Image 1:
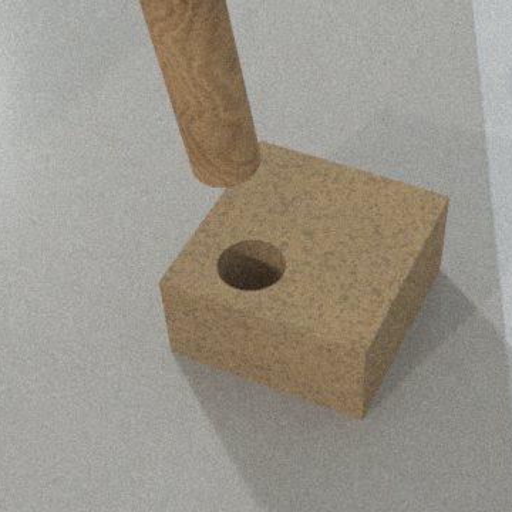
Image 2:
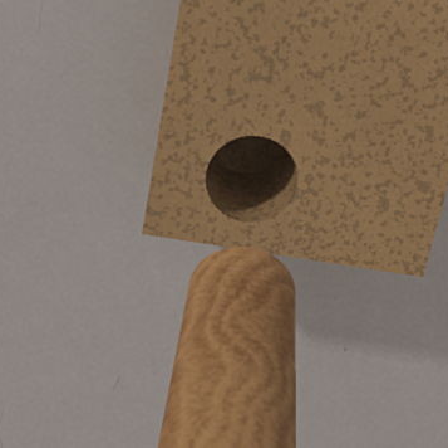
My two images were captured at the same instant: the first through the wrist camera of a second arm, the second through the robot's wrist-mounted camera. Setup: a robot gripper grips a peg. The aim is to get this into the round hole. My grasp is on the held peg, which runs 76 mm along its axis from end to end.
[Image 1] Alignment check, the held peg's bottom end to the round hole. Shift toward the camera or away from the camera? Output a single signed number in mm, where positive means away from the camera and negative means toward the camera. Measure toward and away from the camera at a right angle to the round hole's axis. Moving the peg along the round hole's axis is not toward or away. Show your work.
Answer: Image 1: leading end at (226, 161), round hole at (251, 265)
Image 2: leading end at (242, 292), round hole at (251, 179)
Let g be the gap along the axis, d the offset away from image 1's camera, and s the offset to the right in image 1
s ≈ -3.8 mm
In image 1 it looks 23.8 mm out along the axis: 0.69 g + 0.73 d + 0.01 s = 23.8
In image 2 it looks 16.5 mm out along the axis: 0.38 g - 0.9 d - 0.22 s = 16.5
Solving: g = 36.6 mm, d = -1.9 mm
Answer: 1.9
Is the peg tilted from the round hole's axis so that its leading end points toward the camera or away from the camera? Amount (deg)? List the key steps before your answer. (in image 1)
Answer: If it were straight, the peg would be seen about 49° from end-on
It's seen about 45° from end-on
Its tail end leans 49 - 45 = 4° toward the camera, so its leading end points away from the camera
Answer: 4 degrees away
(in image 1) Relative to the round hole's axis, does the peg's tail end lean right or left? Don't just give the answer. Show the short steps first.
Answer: Leading end at (226, 161)
30 mm back along its center line: (198, 58)
If it were straight, that would be at (215, 48)
The difference has a component of 17.6 px left
At about 4.92 px/mm, that's 17.6 / 4.92 = 3.6 mm
Its tail end leans asin(3.6 / 30) = 7° that way, so its leading end points right
Answer: left
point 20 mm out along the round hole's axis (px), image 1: (246, 207)
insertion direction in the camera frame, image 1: [0.01, 0.60, 0.80]
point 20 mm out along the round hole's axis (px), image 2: (256, 224)
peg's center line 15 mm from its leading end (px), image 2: (235, 359)
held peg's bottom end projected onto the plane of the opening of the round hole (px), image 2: (236, 195)
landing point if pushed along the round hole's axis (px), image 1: (236, 272)
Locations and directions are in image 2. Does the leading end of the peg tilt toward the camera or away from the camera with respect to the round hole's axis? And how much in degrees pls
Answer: 6 degrees toward
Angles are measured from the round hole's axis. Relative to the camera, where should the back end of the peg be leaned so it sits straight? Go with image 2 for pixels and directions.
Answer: Toward the camera
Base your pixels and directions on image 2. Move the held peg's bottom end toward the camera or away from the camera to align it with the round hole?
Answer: toward
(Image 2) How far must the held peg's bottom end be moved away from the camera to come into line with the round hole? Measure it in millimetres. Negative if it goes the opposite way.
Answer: -3.0
